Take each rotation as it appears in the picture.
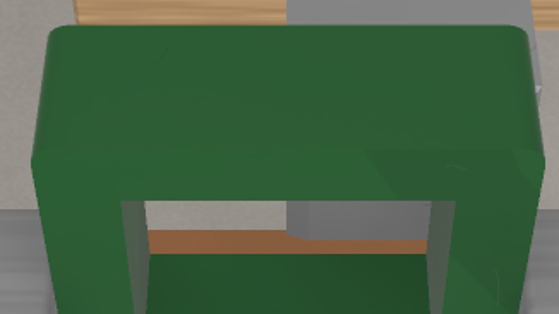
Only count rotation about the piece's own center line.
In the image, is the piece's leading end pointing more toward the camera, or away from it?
away
